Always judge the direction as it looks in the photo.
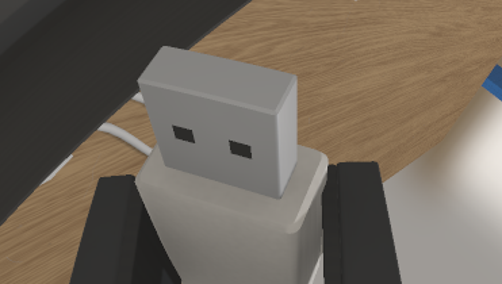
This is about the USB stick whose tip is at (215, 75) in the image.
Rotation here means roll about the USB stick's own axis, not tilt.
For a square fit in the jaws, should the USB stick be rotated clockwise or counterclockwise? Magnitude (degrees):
counterclockwise, 20.1°

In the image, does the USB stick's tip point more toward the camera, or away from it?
toward
